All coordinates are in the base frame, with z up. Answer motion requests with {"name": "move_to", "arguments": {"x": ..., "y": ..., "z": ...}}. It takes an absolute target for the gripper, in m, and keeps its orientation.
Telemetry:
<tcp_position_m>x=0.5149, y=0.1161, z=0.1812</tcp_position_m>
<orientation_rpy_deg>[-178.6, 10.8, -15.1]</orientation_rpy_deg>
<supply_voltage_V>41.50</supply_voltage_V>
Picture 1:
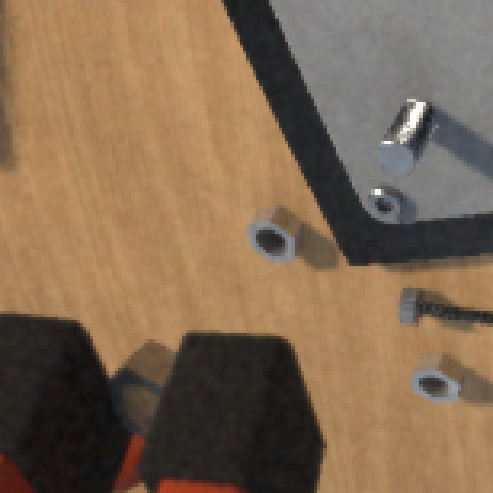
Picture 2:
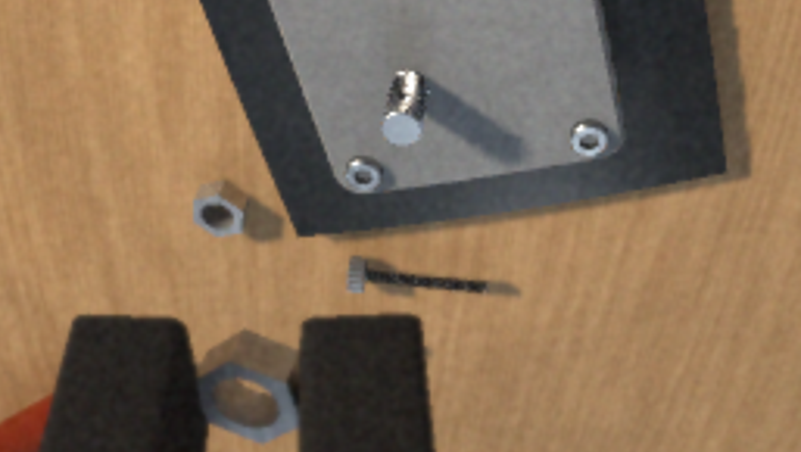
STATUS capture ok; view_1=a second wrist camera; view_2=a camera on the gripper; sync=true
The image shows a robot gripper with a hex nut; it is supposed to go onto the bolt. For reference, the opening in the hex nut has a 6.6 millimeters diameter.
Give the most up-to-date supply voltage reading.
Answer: 41.50 V
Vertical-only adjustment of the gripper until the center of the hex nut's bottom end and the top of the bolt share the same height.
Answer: {"name": "move_to", "arguments": {"x": 0.5149, "y": 0.1161, "z": 0.1318}}
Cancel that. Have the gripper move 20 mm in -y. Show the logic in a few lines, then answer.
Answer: Now at x=0.5149, y=0.1161, z=0.1812
Move by x=0.0000, y=-0.0200, z=0.0000
x: 0.5149 + 0.0000 = 0.5149
y: 0.1161 - 0.0200 = 0.0961
z: 0.1812 + 0.0000 = 0.1812
Answer: {"name": "move_to", "arguments": {"x": 0.5149, "y": 0.0961, "z": 0.1812}}
